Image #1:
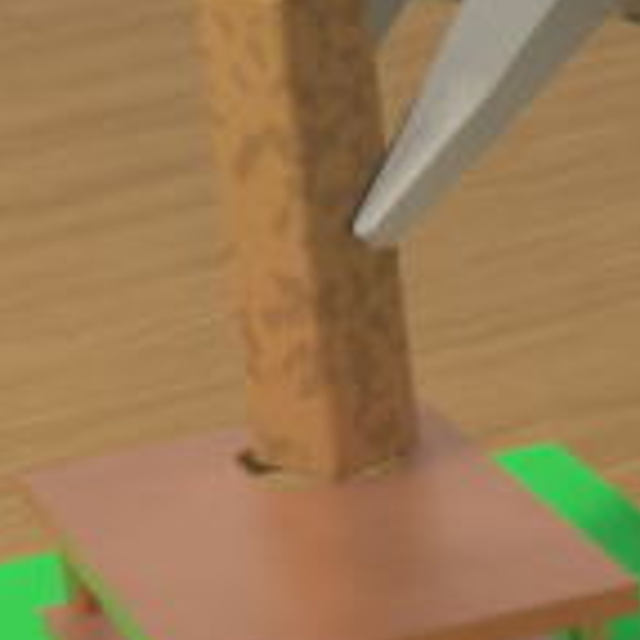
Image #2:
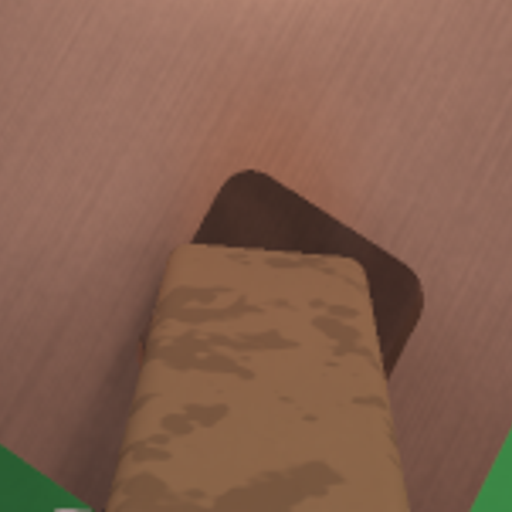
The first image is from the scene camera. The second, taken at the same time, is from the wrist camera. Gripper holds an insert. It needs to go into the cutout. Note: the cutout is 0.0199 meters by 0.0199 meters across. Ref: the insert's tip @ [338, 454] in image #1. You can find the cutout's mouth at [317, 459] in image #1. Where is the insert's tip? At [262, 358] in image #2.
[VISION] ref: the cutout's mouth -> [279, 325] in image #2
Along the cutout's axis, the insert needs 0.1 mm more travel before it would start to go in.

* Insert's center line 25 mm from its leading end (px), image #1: [317, 282]
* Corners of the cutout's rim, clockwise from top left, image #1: [229, 454], [363, 425], [407, 465], [269, 495]
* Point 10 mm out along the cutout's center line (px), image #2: [280, 369]
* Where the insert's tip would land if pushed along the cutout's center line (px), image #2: [262, 357]
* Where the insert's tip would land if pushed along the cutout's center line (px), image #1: [338, 455]
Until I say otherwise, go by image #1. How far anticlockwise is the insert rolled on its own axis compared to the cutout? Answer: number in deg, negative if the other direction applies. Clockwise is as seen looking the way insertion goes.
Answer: 27
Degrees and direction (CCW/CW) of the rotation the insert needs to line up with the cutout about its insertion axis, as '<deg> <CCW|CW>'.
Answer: 27 CW
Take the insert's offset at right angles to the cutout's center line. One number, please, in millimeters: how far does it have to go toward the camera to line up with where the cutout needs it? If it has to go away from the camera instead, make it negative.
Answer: +1 mm
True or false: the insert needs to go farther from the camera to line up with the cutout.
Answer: False
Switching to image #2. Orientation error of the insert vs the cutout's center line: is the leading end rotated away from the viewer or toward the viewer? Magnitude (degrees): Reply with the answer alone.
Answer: 0 degrees
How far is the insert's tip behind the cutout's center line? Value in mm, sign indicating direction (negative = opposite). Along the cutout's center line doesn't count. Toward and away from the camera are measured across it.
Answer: 3
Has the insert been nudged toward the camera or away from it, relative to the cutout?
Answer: Away from it
